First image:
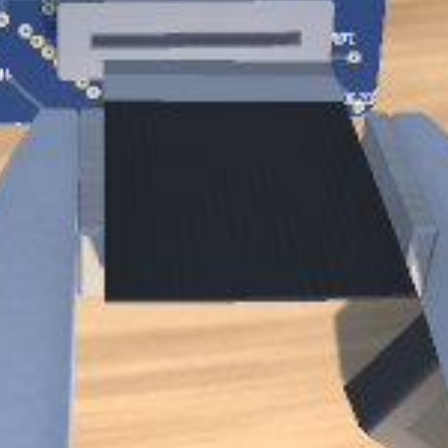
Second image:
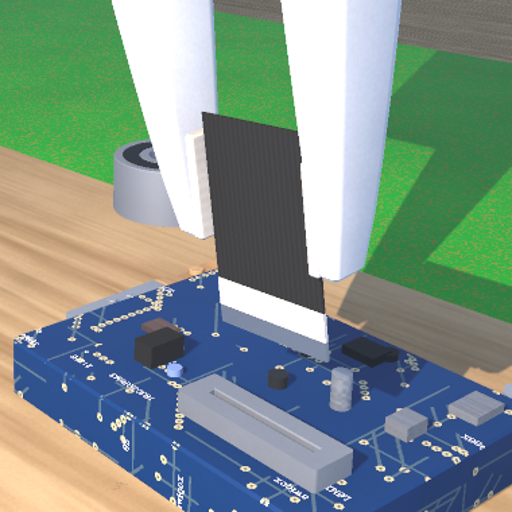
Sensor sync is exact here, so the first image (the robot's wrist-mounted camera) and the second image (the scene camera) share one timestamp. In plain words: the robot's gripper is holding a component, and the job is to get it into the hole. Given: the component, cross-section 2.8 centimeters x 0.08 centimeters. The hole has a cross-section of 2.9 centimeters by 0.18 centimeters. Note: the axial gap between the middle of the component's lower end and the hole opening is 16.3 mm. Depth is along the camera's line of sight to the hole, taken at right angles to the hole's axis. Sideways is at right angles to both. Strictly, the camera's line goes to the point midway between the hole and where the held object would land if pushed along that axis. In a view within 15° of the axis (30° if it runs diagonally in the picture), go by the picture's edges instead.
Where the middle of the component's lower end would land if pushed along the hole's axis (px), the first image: (196, 20)
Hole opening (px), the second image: (261, 418)
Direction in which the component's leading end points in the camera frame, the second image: [0.12, 0.95, 0.27]
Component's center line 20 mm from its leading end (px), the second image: (265, 247)
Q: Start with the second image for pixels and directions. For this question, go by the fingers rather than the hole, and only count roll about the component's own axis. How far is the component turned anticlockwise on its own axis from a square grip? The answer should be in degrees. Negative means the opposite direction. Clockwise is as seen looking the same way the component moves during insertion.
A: 0
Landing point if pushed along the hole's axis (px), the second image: (270, 413)
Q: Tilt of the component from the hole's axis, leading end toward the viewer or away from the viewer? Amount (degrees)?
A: 2° away
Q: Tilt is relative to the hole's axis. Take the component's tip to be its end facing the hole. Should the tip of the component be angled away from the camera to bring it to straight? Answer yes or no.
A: no
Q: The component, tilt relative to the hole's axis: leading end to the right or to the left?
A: Right
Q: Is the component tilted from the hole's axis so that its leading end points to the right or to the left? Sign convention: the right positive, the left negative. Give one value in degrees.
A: 7
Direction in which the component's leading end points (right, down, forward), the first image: [0.03, -0.46, 0.89]
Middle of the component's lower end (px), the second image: (273, 339)
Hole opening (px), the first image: (197, 40)
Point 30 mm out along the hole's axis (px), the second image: (268, 280)
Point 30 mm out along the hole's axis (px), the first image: (239, 130)
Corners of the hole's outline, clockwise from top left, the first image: (92, 35), (300, 32), (299, 44), (92, 47)
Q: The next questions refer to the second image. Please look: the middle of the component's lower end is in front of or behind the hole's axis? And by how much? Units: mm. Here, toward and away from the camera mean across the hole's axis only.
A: 2 mm behind
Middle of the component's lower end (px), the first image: (216, 63)
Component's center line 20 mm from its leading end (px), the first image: (234, 148)
